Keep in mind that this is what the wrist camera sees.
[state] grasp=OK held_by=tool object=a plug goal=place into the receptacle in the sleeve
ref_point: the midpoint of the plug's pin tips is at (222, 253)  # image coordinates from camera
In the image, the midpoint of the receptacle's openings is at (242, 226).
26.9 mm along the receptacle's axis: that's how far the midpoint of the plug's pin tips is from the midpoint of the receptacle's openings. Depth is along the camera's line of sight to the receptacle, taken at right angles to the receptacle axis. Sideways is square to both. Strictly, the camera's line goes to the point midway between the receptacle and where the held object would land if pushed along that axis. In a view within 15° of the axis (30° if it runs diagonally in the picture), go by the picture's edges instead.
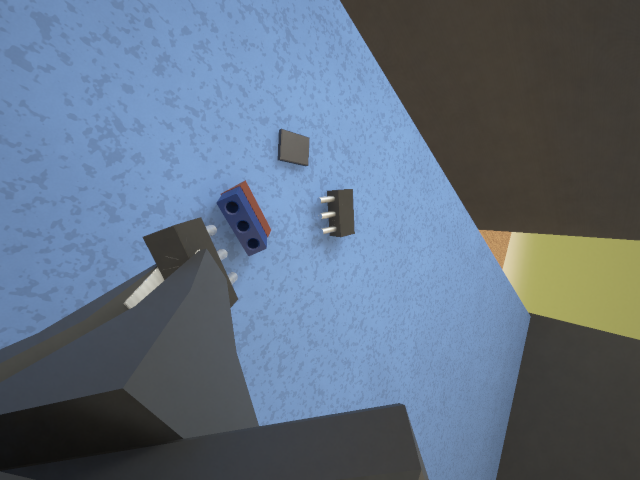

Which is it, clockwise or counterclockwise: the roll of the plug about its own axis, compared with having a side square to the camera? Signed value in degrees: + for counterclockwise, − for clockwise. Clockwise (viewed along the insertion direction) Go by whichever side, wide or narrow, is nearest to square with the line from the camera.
-13
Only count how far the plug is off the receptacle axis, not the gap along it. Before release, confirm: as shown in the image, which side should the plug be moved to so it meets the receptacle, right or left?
Right
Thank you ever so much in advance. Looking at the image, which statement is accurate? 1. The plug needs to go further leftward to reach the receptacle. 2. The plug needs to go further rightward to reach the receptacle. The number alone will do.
2
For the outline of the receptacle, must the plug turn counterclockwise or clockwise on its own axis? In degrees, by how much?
Counterclockwise, 2 degrees
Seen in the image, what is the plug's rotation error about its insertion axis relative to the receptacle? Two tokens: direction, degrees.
clockwise 2
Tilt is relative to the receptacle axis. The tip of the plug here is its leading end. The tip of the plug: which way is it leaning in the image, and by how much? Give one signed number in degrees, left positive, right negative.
-18°
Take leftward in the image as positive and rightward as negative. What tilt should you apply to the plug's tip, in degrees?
18°
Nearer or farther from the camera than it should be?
farther
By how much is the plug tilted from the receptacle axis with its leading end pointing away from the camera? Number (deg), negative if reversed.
4
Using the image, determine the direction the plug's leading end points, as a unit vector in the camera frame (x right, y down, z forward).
[0.09, -0.24, 0.97]
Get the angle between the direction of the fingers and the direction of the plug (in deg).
16 degrees
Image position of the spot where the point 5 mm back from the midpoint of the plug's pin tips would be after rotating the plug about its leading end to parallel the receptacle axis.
(221, 258)
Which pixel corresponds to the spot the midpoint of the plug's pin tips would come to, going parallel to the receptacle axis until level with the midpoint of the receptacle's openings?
(230, 232)
